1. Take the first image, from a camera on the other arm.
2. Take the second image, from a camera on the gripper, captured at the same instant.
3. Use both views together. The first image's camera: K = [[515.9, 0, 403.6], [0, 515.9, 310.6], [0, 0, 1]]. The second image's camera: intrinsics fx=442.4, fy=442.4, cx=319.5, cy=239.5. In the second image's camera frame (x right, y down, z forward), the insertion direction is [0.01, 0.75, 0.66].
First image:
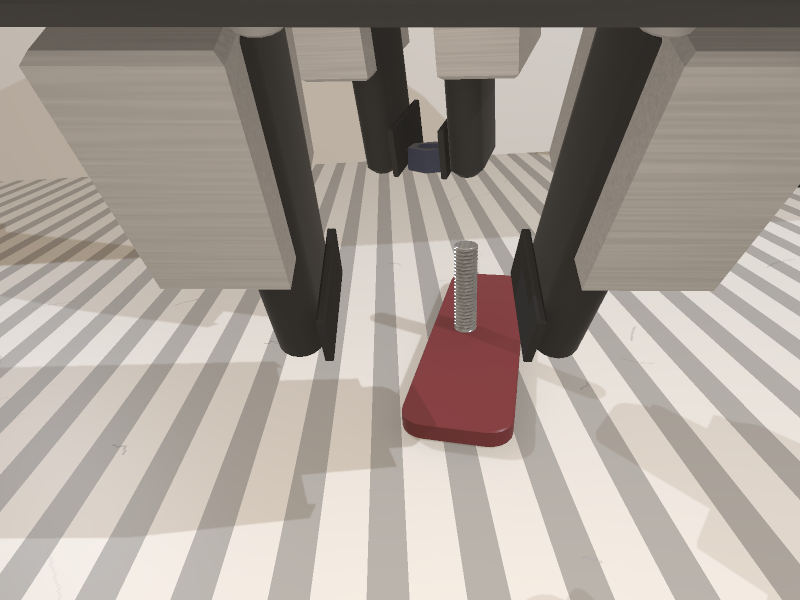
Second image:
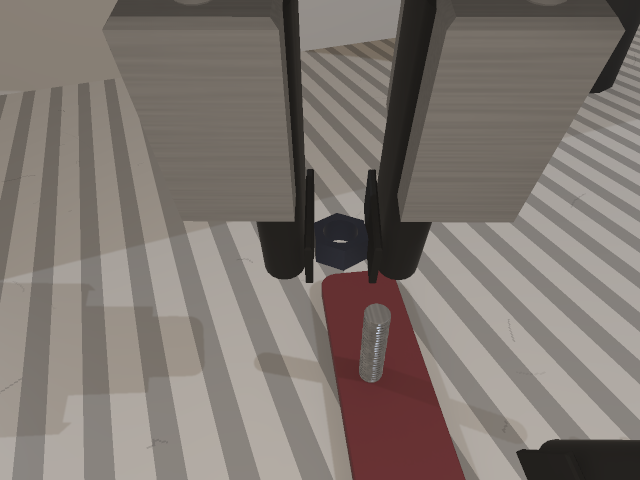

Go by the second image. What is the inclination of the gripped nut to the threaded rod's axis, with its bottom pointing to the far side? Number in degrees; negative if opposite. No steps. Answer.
0
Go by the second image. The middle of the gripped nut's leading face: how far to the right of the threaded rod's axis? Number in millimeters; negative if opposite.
-11.6
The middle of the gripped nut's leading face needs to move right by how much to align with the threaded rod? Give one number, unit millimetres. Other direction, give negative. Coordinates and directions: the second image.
11.6
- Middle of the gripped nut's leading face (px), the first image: (431, 168)
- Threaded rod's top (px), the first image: (466, 244)
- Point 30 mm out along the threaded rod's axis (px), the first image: (467, 150)
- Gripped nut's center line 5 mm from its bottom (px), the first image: (430, 151)
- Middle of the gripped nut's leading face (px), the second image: (339, 251)
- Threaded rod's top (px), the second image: (377, 313)
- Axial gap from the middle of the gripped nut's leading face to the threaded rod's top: 24.1 mm
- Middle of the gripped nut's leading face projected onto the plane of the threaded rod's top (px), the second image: (337, 312)
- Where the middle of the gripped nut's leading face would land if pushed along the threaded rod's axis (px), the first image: (432, 241)
